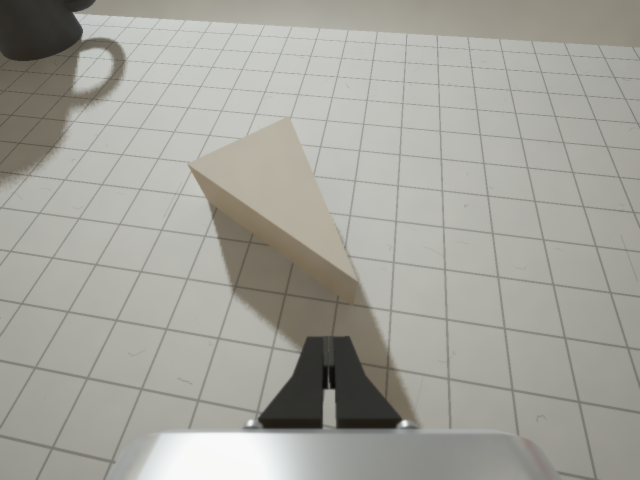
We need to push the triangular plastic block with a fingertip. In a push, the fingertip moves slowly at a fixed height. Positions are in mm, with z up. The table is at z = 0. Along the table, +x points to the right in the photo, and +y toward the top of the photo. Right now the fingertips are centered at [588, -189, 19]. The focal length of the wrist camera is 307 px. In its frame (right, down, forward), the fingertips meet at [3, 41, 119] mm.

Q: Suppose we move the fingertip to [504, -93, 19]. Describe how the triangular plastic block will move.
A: It slides along with almost no turn.

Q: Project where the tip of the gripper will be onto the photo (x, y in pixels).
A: [174, 167]

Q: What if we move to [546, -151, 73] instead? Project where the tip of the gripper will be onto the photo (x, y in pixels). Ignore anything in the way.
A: [187, 180]

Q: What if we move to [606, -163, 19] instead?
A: [371, 283]

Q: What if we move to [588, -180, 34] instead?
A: [327, 312]

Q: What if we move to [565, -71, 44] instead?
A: [281, 98]
